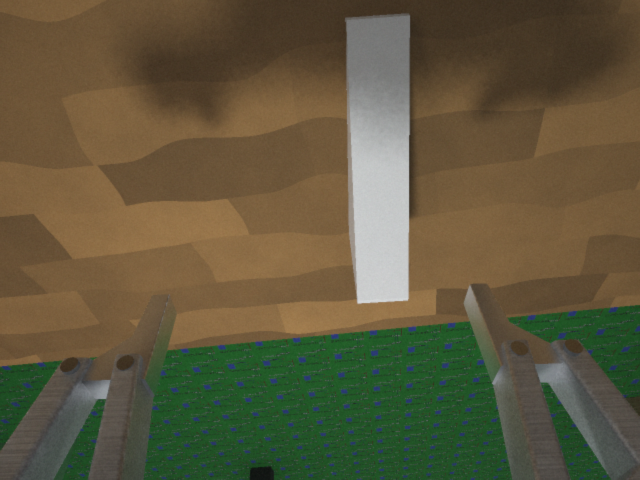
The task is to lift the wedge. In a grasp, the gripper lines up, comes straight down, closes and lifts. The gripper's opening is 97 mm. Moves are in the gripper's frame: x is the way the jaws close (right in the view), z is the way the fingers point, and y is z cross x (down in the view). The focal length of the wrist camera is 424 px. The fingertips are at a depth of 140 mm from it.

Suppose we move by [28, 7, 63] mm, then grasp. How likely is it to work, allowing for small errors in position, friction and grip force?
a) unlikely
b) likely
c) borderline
b

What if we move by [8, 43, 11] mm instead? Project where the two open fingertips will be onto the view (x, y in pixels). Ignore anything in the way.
[225, 347] and [456, 339]

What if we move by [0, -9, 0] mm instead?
[165, 287] and [471, 276]
